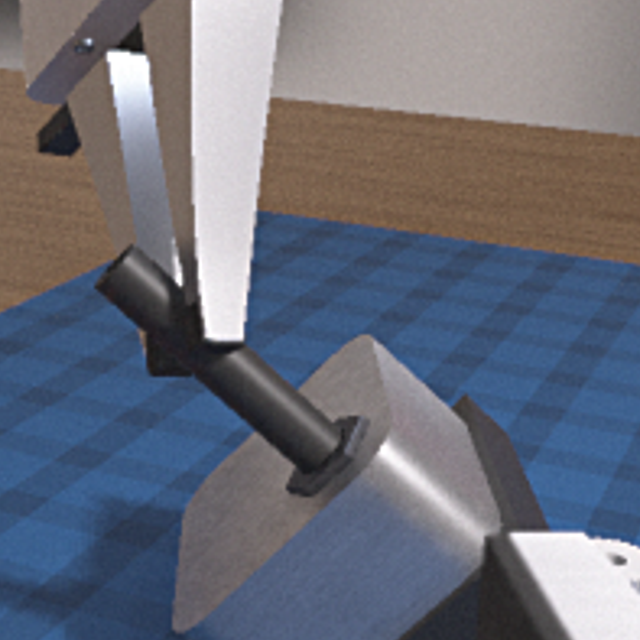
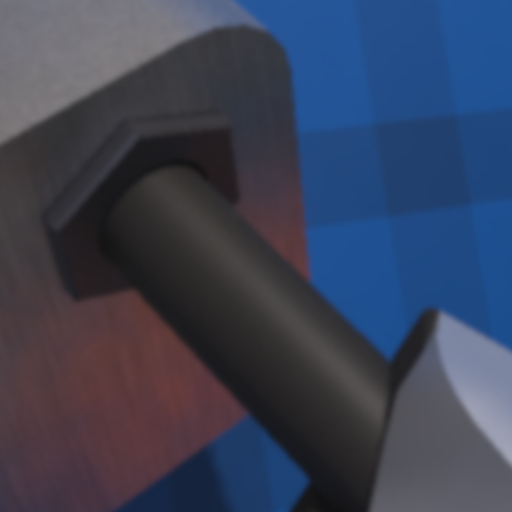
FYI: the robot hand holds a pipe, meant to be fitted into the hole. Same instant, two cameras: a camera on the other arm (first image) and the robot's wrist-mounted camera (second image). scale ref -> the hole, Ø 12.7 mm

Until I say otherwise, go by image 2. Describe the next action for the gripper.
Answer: It's lined up and straight, so slide it straight in.
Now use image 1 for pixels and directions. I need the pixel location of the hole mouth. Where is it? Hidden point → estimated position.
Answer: (322, 451)
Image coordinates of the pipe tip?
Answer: (321, 451)
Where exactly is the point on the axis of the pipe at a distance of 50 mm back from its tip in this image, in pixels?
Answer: (144, 292)
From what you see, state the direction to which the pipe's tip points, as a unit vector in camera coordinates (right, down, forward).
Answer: [0.74, 0.65, 0.19]
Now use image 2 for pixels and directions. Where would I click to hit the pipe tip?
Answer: (153, 217)
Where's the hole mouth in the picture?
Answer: (154, 214)
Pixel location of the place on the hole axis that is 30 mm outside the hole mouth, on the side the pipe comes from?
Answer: (353, 417)
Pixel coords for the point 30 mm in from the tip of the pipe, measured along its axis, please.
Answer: (351, 421)
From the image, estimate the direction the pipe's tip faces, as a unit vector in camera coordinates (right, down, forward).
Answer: [-0.66, -0.58, 0.48]
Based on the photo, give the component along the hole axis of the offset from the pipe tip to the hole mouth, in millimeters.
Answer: 0.2 mm
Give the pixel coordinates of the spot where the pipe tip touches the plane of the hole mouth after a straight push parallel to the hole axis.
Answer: (152, 216)
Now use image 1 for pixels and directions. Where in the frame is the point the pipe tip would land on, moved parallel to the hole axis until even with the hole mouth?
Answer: (322, 451)
